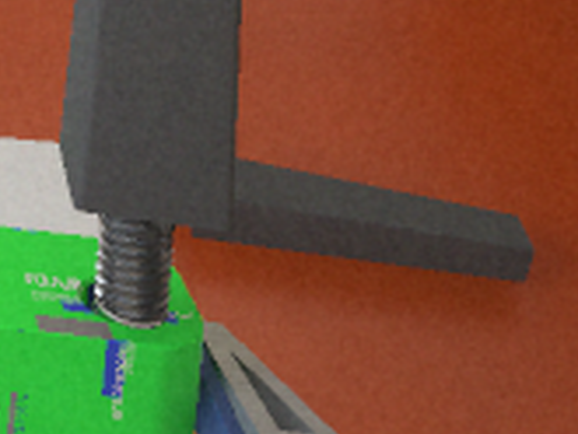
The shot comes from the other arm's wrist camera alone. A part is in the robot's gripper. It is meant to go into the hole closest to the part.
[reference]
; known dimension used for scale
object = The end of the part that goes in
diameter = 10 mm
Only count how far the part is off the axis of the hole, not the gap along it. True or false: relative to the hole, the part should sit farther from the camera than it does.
True
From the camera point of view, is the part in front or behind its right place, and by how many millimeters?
In front, 4 mm
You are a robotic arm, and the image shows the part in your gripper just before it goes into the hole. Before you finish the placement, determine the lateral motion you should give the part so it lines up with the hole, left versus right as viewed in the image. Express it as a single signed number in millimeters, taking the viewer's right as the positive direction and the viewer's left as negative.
-2 mm
